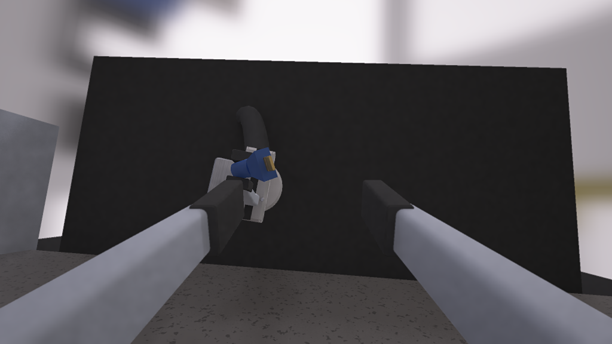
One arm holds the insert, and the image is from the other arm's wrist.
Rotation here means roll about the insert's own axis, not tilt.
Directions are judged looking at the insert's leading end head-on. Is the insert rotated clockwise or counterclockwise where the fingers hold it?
counterclockwise
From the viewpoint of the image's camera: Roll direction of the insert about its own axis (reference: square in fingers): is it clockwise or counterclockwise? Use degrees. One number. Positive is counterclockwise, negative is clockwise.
+31
